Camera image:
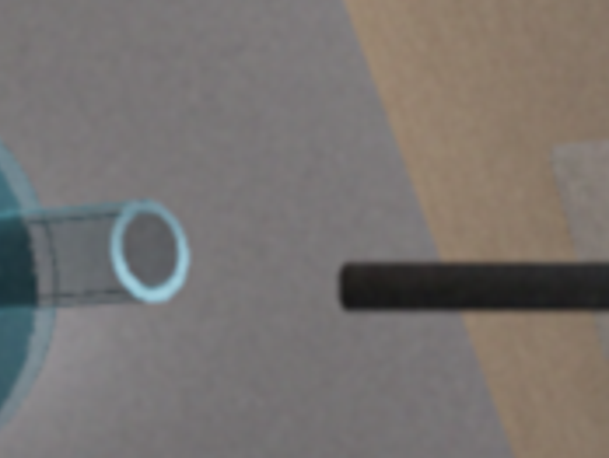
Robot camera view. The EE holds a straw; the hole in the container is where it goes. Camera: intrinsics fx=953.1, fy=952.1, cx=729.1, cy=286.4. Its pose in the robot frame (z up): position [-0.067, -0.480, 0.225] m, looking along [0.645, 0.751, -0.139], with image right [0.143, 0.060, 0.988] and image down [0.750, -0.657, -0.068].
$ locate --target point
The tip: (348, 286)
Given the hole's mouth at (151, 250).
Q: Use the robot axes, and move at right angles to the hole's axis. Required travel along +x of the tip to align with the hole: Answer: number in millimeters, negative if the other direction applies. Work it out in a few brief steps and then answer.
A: Move down in the image ≈ -6.4 mm, along [0.80, -0.61, 0.00]
Move farther from the camera ≈ 0.1 mm, along [0.61, 0.80, 0.00]
x: -6.4 × 0.8 + 0.1 × 0.61 = -5.1 mm
Answer: -5.1
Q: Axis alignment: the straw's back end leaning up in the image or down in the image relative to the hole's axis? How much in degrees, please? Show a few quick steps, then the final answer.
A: Tip at (348, 286)
20 mm back along its center line: (510, 286)
If it were straight, that would be at (504, 275)
The difference has a component of 12.6 px down in the image
At about 8.28 px/mm, that's 12.6 / 8.28 = 1.5 mm
Its back end leans asin(1.5 / 20) = 4° that way, so its tip points up in the image
Answer: 4° down
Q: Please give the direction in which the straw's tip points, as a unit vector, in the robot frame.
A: [-0.13, -0.04, -0.99]
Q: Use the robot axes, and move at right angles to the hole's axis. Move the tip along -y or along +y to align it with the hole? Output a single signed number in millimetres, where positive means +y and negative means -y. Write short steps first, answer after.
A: Move down in the image ≈ -6.4 mm, along [0.80, -0.61, 0.00]
Move farther from the camera ≈ 0.1 mm, along [0.61, 0.80, 0.00]
y: -6.4 × -0.61 + 0.1 × 0.8 = 4.0 mm
Answer: 4.0
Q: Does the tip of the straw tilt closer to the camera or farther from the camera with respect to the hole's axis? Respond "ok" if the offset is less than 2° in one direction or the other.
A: Closer
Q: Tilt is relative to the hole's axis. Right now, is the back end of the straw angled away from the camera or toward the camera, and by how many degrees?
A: Away from the camera, 7 degrees
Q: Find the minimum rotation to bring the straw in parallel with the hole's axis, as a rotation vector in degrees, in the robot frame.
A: [3, -7, 0]
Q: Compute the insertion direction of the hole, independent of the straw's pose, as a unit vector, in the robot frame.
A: [0.00, 0.00, -1.00]
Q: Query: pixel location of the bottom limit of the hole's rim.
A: (155, 289)
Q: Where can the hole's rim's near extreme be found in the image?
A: (121, 251)
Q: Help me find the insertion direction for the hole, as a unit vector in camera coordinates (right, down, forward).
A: [-0.99, 0.07, 0.14]
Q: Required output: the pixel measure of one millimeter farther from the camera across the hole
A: 5.8
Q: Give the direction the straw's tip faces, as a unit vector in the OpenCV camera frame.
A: [-1.00, 0.00, 0.02]
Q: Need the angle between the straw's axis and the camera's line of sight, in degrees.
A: 67
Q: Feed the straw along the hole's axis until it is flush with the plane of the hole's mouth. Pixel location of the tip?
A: (156, 300)
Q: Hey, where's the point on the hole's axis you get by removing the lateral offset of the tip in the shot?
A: (343, 234)
